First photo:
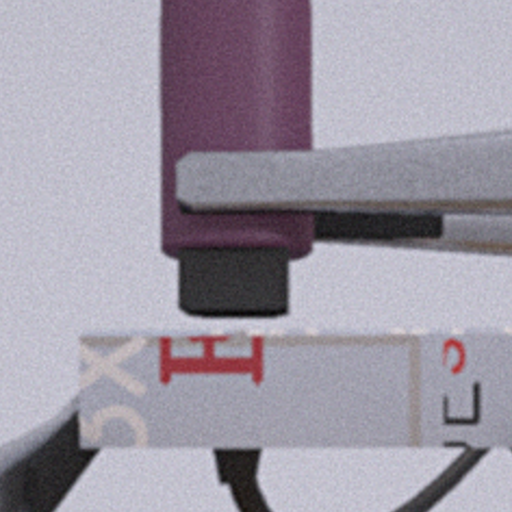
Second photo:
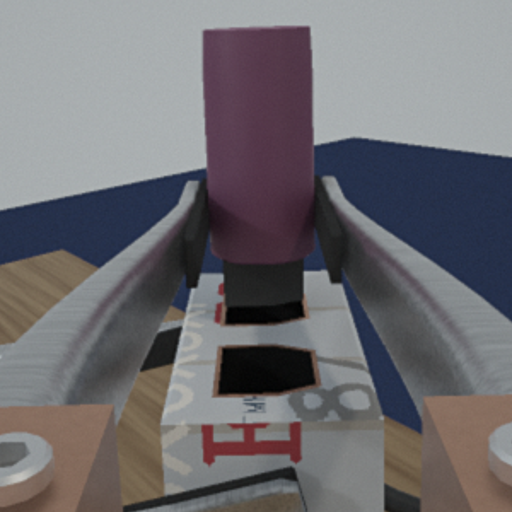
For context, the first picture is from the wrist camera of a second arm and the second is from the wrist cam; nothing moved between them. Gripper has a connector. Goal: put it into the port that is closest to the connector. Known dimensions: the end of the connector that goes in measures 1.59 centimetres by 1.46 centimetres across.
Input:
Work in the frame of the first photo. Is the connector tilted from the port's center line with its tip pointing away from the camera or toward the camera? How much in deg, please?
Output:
0°
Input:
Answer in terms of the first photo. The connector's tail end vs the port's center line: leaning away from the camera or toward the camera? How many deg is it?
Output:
0°
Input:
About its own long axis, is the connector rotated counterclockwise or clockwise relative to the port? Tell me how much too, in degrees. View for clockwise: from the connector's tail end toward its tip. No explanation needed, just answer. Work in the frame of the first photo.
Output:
0°
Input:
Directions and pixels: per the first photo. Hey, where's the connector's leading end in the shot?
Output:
(237, 314)
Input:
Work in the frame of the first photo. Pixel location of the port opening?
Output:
(237, 337)
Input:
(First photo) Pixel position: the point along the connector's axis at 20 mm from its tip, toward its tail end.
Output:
(236, 181)
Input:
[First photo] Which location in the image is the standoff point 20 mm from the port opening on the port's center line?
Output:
(236, 203)
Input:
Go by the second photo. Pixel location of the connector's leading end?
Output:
(264, 290)
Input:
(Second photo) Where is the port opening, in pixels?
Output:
(264, 306)
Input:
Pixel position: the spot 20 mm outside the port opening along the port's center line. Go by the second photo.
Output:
(261, 206)
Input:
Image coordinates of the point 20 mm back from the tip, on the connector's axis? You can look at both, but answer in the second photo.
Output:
(261, 189)
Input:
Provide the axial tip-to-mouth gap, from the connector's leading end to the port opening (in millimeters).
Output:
3.4 mm
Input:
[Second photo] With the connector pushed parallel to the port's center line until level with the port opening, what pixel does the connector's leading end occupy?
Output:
(264, 306)
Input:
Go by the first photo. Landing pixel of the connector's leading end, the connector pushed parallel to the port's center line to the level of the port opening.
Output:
(237, 337)
